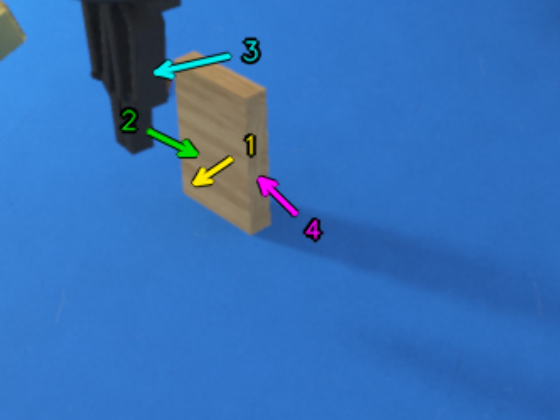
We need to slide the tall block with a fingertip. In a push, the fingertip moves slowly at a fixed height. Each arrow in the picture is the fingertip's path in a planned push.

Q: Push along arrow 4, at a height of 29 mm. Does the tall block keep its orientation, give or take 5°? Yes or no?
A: No
